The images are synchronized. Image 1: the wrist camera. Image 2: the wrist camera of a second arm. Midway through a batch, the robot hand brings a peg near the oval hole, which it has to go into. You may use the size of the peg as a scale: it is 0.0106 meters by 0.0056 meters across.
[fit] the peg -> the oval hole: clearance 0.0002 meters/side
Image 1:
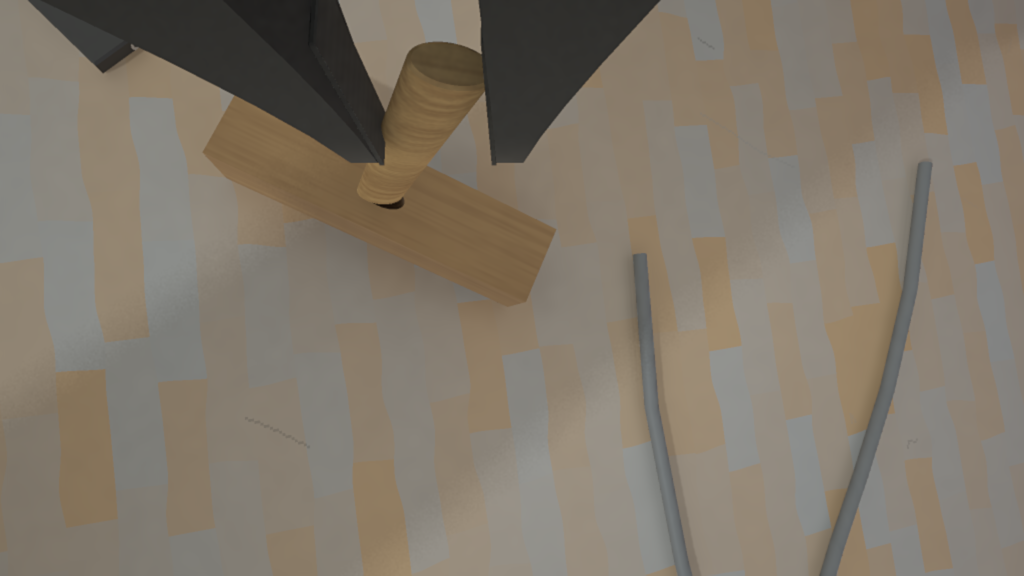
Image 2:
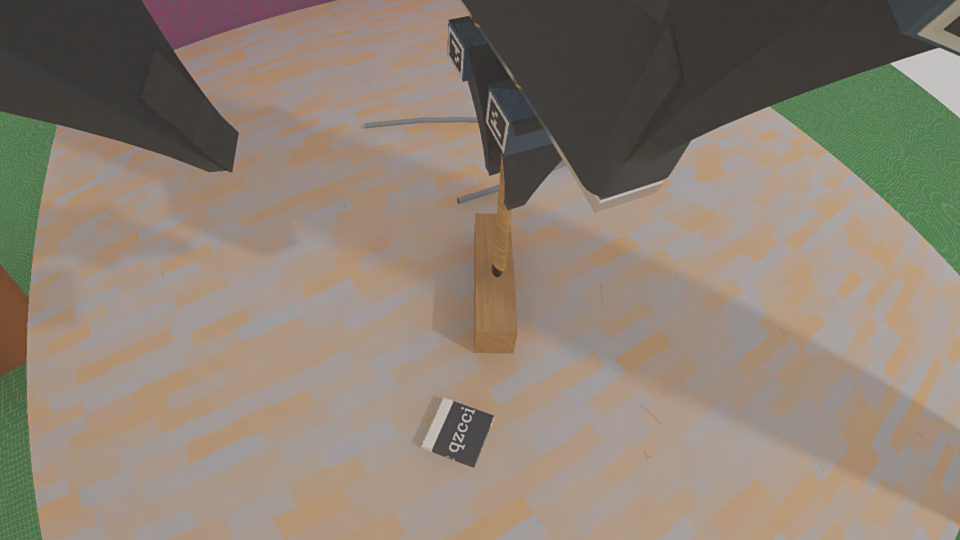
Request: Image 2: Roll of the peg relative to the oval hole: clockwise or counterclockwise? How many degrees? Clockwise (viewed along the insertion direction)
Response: counterclockwise, 23°
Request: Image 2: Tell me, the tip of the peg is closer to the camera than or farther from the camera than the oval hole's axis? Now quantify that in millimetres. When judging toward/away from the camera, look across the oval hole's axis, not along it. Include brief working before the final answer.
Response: Image 2: tip at (498, 265), oval hole at (496, 269)
Image 1: tip at (380, 192), oval hole at (383, 194)
Let g be the gap along the axis, d the offset away from image 2's camera, and s the offset to the right in image 2
s ≈ 0.8 mm
In image 2 it looks 2.4 mm out along the axis: 0.64 g + 0.77 d = 2.4
In image 1 it looks -0.7 mm across the axis (right is positive): 0.86 d - 0.51 s = -0.7
Solving: g = 4.2 mm, d = -0.3 mm
Answer: closer, 0.3 mm
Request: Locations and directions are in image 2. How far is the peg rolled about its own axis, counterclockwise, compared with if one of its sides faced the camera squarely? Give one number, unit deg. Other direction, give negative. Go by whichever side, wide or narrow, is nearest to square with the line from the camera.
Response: 29
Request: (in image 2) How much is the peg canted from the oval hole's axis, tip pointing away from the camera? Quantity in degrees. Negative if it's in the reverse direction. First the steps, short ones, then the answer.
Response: Tip at (498, 265)
30 mm back along its center line: (503, 221)
If it were straight, that would be at (503, 226)
The difference has a component of 5.2 px farther from the camera
At about 1.44 px/mm, that's 5.2 / 1.44 = 3.6 mm
Its upper end leans asin(3.6 / 30) = 7° that way, so its tip points closer to the camera
Answer: -7
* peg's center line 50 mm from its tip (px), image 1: (417, 126)
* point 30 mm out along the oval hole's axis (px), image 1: (384, 155)
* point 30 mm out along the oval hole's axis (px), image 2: (501, 231)
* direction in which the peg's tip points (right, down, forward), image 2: [-0.04, 0.72, 0.69]
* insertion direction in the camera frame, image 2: [-0.05, 0.63, 0.77]
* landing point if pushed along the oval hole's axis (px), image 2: (498, 270)
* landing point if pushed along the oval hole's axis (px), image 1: (380, 196)
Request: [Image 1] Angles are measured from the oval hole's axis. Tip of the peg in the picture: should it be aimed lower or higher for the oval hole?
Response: lower
